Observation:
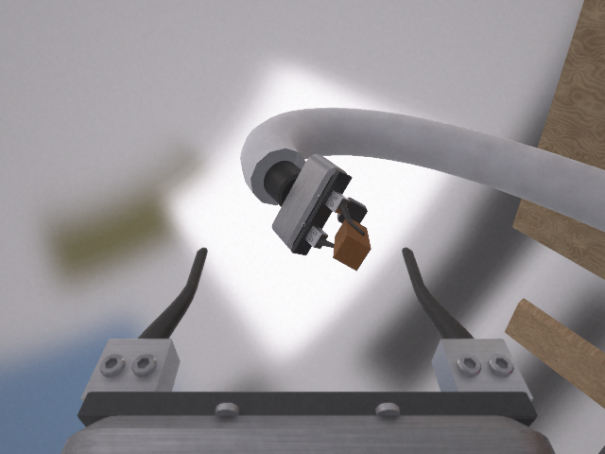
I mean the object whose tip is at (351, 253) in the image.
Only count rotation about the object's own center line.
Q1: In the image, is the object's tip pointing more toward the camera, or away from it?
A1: Toward
